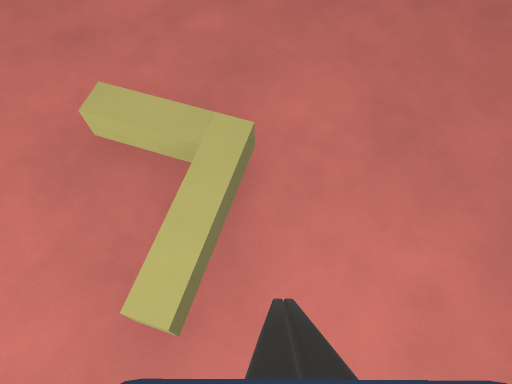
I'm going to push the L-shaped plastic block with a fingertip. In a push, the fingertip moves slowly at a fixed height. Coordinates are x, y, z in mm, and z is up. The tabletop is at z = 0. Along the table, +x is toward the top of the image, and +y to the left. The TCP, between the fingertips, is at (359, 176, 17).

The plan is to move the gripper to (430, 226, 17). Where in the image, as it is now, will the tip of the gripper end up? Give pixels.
(184, 167)

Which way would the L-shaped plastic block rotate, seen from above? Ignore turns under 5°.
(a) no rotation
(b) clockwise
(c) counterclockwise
a

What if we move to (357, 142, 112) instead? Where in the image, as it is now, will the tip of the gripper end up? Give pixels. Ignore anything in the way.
(464, 231)

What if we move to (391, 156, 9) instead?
(319, 242)
